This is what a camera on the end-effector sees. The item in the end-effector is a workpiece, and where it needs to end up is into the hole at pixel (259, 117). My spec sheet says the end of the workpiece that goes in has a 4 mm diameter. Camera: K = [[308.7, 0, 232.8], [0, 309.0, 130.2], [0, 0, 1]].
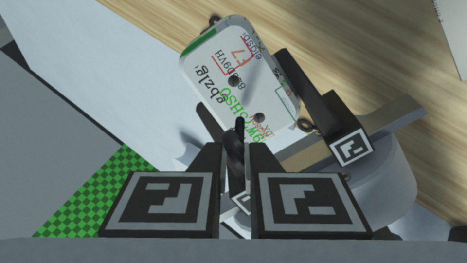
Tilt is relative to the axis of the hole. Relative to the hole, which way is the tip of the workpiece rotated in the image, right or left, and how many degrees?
Right, 2 degrees

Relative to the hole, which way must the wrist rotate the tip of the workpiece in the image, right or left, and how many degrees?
Left, 2 degrees

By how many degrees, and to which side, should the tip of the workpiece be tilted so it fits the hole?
2° to the left

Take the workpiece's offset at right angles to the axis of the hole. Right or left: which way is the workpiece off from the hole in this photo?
It's off to the left.

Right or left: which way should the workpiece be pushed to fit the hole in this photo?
It should be pushed to the right.

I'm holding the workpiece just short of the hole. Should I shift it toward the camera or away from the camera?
I should shift it away from the camera.

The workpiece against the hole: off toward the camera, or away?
toward the camera

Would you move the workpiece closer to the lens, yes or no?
No
